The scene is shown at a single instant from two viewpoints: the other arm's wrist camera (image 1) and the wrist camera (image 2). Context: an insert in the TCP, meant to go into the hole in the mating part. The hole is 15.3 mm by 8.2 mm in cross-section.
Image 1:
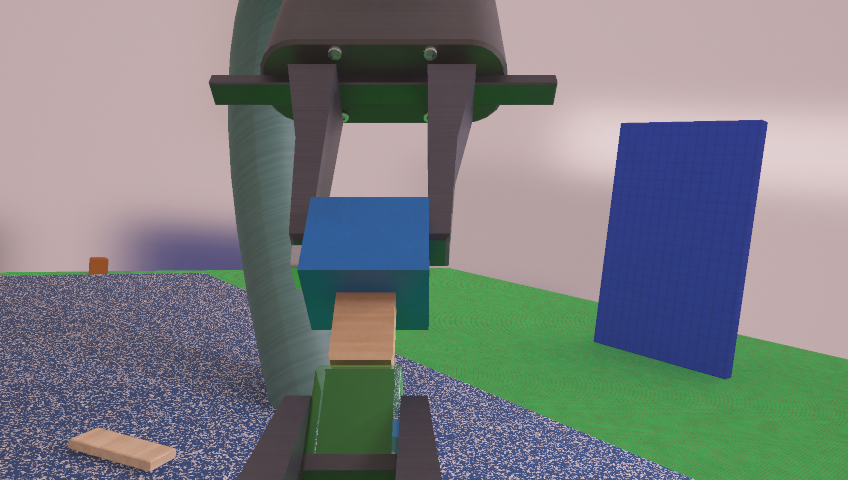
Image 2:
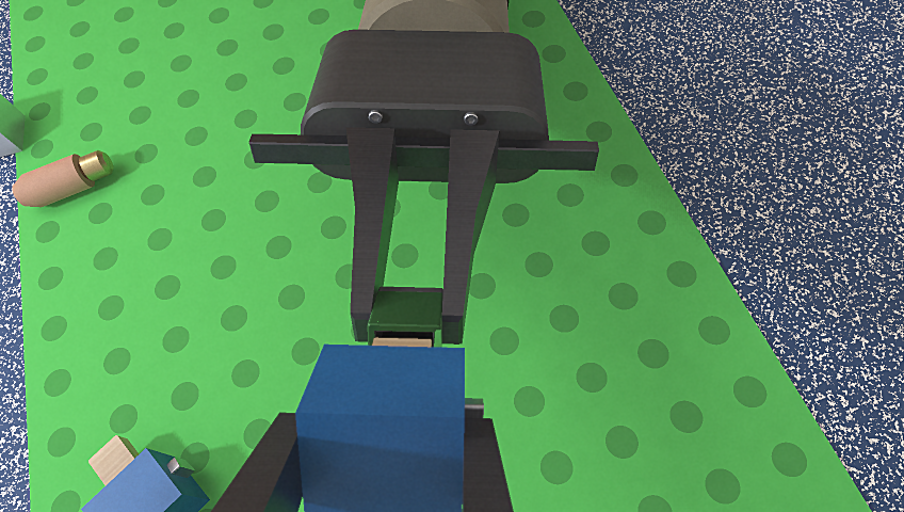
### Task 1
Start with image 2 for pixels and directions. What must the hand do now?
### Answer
It's lined up and straight, so guide it straight in.
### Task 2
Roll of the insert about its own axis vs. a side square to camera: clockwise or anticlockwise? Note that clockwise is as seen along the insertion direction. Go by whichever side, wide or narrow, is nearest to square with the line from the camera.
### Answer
Anticlockwise
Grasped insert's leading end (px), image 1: (361, 368)
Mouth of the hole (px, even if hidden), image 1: (360, 378)
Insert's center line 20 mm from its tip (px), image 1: (366, 300)
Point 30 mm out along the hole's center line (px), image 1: (368, 279)
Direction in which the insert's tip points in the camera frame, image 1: [0.00, 0.73, -0.68]
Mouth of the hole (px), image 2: (404, 345)
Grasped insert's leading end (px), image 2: (403, 351)
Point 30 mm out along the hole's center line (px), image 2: (391, 412)
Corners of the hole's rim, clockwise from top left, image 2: (375, 331), (432, 332), (432, 359), (376, 358)
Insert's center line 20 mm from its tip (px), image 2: (395, 394)
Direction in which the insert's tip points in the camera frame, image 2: [0.02, -0.37, 0.93]
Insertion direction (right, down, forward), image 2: [0.02, -0.37, 0.93]
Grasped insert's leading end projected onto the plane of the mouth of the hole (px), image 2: (404, 345)
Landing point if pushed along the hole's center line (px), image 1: (360, 378)
